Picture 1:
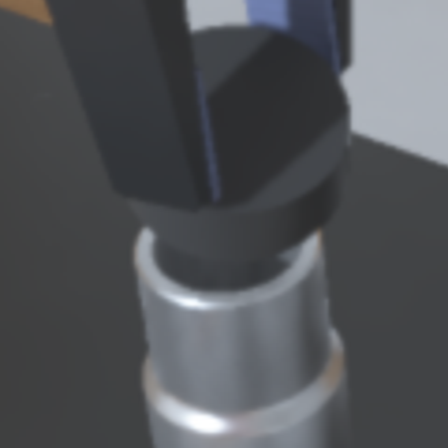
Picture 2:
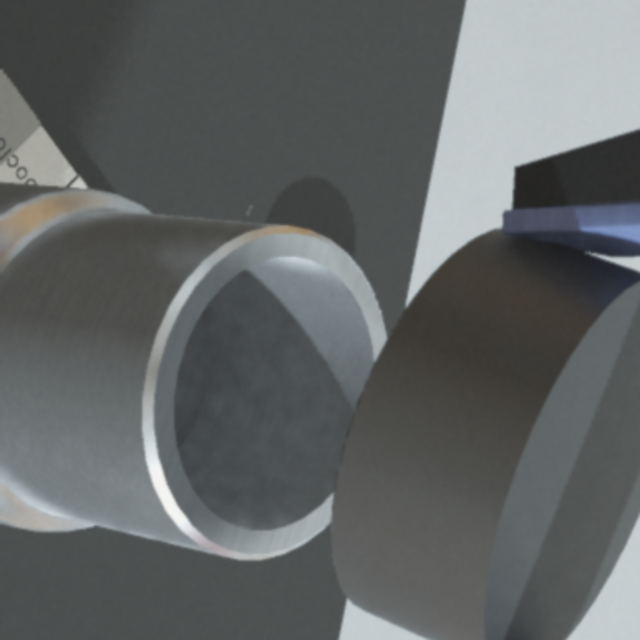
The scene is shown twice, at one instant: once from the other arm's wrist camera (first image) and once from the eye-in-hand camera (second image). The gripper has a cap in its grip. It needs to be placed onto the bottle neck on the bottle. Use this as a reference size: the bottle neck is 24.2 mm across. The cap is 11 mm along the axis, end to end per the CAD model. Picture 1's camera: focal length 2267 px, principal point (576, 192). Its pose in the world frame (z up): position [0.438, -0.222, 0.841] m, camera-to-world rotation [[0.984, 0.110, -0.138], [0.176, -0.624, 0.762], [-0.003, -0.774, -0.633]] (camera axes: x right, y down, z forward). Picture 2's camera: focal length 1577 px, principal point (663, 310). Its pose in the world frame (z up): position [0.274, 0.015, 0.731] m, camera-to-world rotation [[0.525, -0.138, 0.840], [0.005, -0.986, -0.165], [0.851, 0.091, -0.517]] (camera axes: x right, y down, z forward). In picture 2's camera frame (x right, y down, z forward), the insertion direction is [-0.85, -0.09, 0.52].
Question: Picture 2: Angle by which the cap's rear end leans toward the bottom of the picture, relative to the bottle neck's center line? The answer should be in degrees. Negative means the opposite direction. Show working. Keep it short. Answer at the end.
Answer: Leading end at (448, 419)
10 mm back along its center line: (575, 470)
If it were straight, that would be at (567, 438)
The difference has a component of 30.0 px toward the bottom of the picture
At about 15.12 px/mm, that's 30.0 / 15.12 = 2.0 mm
Its rear end leans asin(2.0 / 10) = 12° that way, so its leading end points toward the top of the picture
Answer: 12

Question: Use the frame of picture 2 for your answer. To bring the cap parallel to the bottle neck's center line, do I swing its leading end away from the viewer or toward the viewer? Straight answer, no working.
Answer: away

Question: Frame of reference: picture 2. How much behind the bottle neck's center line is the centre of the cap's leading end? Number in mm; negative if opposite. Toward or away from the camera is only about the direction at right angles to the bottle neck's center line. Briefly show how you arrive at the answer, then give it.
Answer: Picture 2: leading end at (448, 419), bottle neck at (281, 393)
Picture 1: leading end at (235, 168), bottle neck at (228, 242)
Let g be the gap along the axis, d the offset away from picture 2's camera, and s the offset downward in picture 2
s ≈ -0.1 mm
In picture 2 it looks 11.4 mm out along the axis: 0.72 g + 0.7 d = 11.4
In picture 1 it looks 9.1 mm out along the axis: 0.77 g - 0.4 d - 0.5 s = 9.1
Solving: g = 13.2 mm, d = 2.7 mm
Answer: 2.7
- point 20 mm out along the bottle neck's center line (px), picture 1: (212, 120)
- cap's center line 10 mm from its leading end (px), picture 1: (235, 122)
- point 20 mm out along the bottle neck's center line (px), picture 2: (503, 430)
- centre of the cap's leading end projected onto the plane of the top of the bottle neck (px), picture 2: (307, 396)
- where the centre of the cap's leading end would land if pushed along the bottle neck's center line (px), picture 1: (245, 248)

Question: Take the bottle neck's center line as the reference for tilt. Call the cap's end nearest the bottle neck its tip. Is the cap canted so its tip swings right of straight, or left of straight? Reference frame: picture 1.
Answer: Left

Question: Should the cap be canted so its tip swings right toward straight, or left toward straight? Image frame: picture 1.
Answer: Right

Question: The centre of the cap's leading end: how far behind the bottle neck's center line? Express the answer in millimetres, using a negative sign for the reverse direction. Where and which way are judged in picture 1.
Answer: -1.6
